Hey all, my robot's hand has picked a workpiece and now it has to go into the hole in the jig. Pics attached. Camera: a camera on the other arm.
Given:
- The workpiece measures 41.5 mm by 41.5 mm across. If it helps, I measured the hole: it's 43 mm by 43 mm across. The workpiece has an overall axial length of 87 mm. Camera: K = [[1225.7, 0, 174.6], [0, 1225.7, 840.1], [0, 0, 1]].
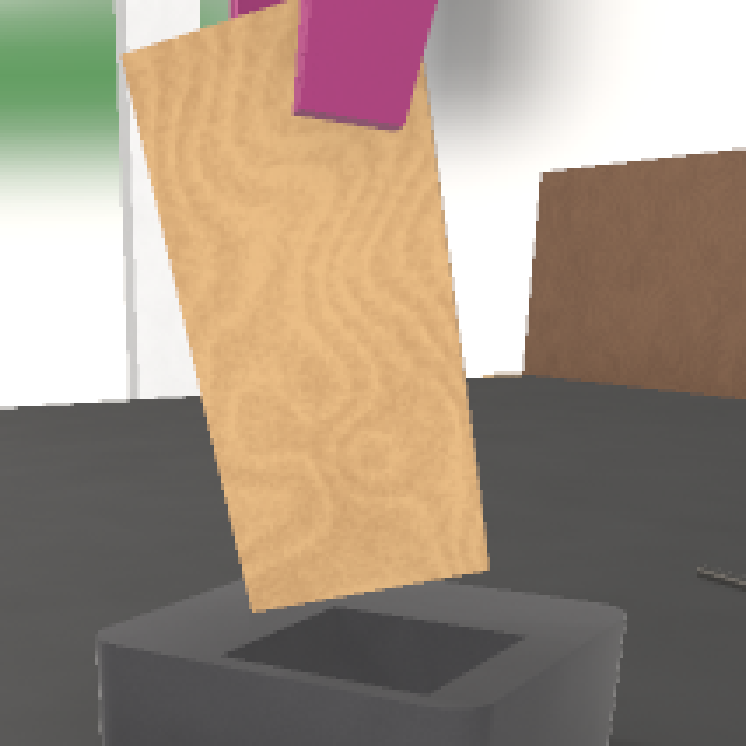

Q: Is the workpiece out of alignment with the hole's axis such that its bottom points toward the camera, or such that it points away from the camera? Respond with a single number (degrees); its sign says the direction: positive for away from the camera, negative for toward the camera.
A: +7
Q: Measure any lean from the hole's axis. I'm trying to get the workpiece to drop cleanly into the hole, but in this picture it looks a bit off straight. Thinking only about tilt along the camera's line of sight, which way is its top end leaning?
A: Toward the camera
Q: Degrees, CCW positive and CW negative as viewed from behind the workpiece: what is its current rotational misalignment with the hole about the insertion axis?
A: 26°
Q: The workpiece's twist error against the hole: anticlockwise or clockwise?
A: The twist error is anticlockwise.
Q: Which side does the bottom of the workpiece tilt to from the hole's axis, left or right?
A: Right
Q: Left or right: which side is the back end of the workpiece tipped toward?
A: Left
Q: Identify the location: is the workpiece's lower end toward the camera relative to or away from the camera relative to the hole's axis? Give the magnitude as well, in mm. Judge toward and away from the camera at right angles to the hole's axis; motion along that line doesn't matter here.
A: Can't tell exactly from this view: probably between 4 mm toward and 7 mm away. A closer look or another angle would help.
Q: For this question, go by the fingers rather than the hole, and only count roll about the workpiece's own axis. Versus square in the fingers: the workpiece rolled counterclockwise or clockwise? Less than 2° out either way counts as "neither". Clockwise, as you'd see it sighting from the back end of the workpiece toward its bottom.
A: Clockwise
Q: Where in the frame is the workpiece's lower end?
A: (372, 551)
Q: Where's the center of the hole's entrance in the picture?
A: (375, 646)
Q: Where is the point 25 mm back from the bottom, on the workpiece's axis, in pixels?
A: (348, 418)
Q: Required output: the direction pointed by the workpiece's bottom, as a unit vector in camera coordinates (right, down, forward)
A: [0.25, 0.84, 0.49]
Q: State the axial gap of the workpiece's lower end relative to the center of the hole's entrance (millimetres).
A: 17
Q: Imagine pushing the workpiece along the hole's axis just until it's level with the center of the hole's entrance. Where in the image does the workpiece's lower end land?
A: (368, 640)
